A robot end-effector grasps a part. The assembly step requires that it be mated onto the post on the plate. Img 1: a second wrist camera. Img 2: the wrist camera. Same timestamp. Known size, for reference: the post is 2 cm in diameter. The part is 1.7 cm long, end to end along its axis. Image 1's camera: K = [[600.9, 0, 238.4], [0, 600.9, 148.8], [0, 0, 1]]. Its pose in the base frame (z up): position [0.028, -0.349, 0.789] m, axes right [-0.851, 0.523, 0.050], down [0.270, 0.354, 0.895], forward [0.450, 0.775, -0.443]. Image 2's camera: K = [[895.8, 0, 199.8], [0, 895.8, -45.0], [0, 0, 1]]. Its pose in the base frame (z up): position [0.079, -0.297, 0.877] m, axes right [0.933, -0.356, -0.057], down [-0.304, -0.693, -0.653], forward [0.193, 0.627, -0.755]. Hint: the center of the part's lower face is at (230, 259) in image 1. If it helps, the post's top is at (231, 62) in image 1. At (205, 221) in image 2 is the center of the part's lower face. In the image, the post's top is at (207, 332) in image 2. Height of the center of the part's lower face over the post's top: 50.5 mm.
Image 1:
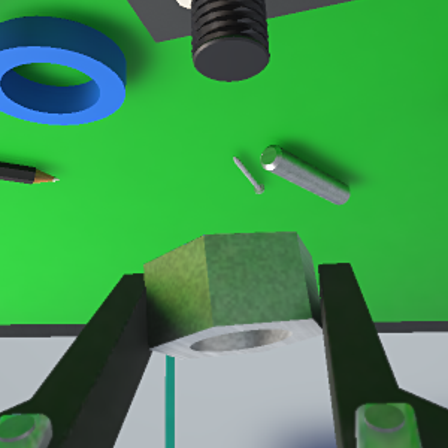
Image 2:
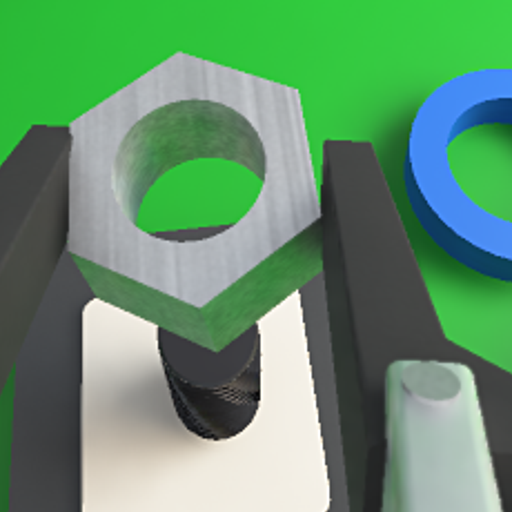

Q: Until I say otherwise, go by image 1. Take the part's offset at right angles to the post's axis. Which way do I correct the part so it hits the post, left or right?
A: right
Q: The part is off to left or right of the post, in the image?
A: Left
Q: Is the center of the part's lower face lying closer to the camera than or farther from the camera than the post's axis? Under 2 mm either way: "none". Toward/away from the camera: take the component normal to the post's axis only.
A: none
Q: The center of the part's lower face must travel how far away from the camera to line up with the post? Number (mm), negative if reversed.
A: 0
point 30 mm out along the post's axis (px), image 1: (237, 171)
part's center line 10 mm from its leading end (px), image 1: (236, 306)
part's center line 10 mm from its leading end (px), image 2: (195, 190)
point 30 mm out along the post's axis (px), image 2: (198, 270)
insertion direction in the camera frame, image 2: [0.06, 0.65, 0.75]
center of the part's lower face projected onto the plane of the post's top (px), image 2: (219, 336)
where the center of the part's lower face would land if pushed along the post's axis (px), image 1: (221, 61)
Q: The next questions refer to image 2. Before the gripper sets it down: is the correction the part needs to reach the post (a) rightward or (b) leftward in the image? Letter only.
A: b
